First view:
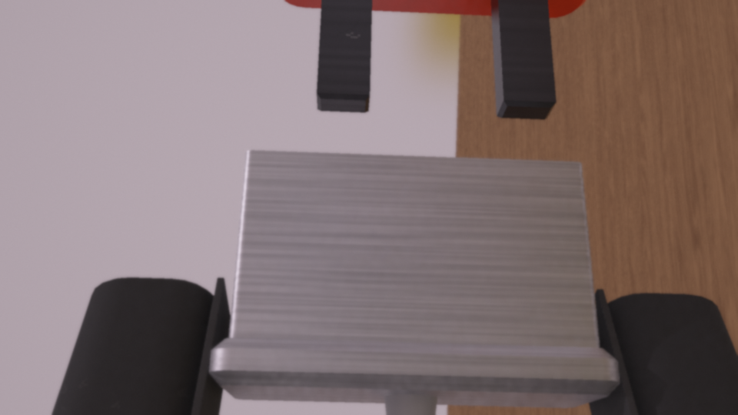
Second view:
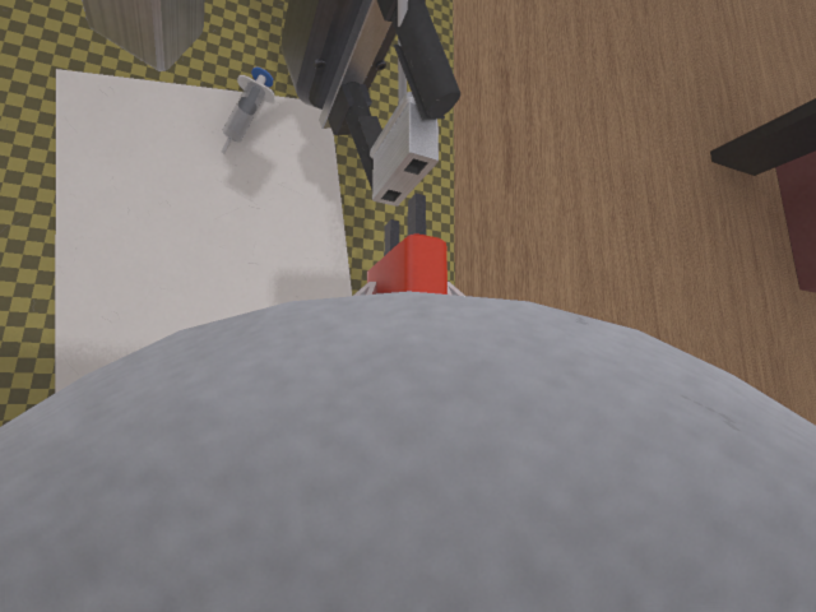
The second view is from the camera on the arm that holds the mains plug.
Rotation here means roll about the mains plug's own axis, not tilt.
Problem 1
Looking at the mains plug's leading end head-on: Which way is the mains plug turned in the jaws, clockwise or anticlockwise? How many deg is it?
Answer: anticlockwise, 25°
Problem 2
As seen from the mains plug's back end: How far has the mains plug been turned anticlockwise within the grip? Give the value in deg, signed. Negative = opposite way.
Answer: -25
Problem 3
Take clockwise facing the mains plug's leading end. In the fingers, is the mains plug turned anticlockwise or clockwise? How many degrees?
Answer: anticlockwise, 25°
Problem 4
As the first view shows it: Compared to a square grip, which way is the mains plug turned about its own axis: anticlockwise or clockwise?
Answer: anticlockwise
